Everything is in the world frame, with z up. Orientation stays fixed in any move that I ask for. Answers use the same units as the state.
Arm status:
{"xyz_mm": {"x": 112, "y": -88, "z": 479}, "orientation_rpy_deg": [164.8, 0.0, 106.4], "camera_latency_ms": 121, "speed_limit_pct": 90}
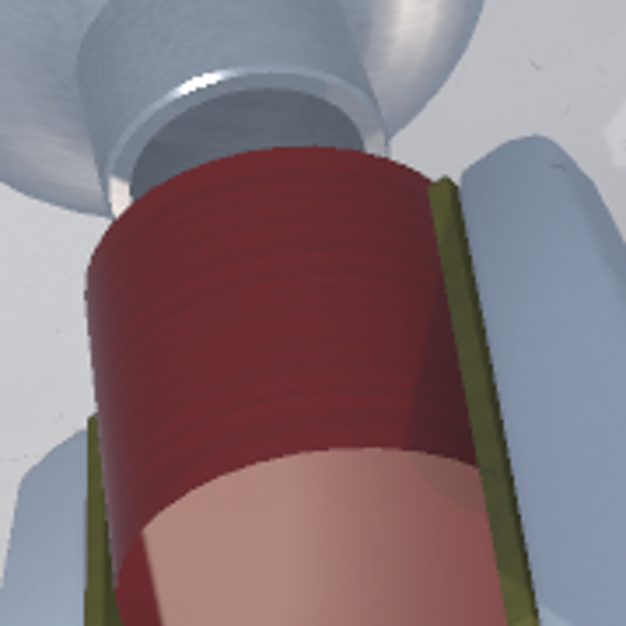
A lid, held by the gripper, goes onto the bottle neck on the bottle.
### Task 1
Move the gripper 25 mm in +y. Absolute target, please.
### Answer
{"x": 112, "y": -63, "z": 479}

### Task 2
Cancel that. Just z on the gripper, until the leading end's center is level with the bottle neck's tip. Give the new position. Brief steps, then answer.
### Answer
Now at {"x": 112, "y": -88, "z": 479}
Move by {"x": 0, "y": 0, "z": -8}
x: 112 + 0 = 112
y: -88 + 0 = -88
z: 479 - 8 = 471
=> {"x": 112, "y": -88, "z": 471}
